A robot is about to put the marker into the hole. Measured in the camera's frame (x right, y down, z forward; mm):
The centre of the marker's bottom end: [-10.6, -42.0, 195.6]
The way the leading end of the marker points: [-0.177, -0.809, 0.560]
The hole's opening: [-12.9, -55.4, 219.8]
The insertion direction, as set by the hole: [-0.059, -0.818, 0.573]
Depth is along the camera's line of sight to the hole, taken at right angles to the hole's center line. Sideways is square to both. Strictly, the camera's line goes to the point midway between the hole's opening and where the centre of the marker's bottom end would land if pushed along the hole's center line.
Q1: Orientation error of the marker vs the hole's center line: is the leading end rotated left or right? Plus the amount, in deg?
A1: Left, 7 deg
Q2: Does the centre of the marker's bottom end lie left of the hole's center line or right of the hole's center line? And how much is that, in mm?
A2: Right, 1 mm
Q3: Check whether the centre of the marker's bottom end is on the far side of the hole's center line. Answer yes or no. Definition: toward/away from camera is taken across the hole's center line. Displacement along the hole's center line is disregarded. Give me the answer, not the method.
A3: No
